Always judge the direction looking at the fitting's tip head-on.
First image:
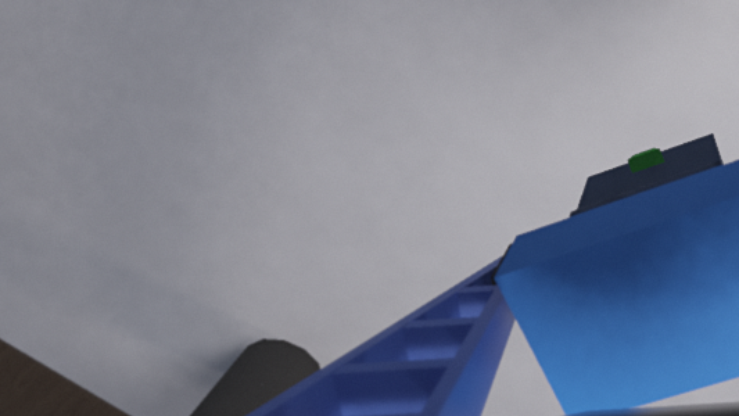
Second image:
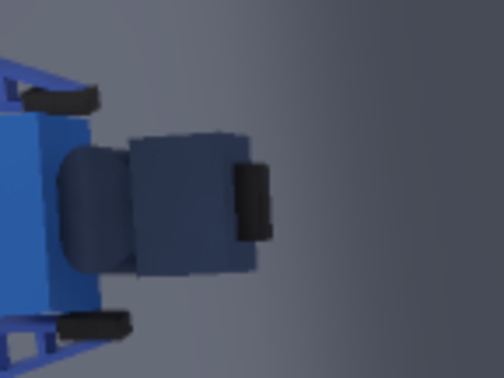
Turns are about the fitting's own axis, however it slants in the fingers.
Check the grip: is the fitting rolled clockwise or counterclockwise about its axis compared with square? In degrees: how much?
17° clockwise

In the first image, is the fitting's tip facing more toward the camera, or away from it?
away
